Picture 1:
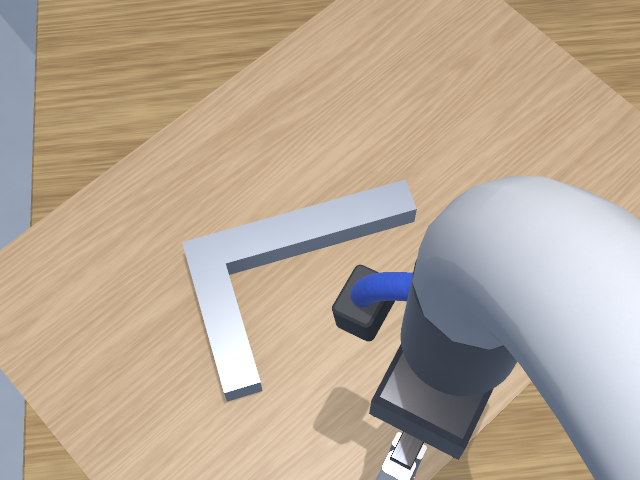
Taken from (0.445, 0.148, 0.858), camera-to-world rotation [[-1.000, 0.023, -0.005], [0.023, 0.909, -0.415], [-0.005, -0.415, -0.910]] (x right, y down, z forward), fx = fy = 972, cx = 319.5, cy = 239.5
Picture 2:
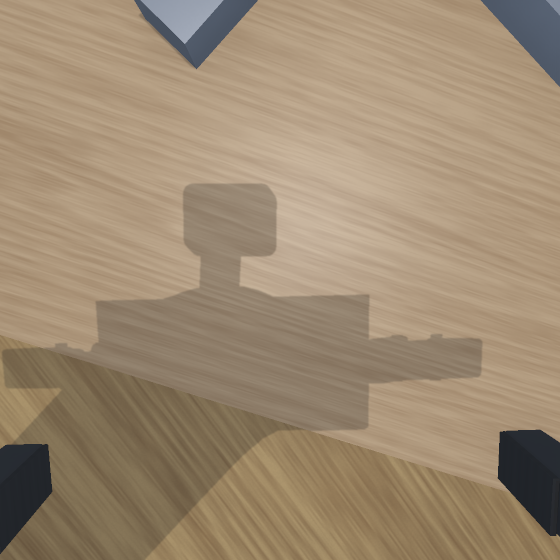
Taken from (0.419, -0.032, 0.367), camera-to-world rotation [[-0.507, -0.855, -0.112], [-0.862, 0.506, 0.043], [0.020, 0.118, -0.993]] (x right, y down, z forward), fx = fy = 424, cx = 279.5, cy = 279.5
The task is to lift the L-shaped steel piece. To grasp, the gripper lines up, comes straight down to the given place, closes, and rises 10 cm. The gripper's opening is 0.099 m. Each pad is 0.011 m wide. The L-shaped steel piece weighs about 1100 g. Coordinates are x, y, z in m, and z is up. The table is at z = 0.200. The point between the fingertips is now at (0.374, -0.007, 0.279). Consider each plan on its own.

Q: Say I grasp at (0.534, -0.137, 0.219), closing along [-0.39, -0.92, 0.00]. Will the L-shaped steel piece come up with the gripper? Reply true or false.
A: false

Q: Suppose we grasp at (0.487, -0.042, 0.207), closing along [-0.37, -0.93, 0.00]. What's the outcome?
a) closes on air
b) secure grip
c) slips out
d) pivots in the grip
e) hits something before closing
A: c
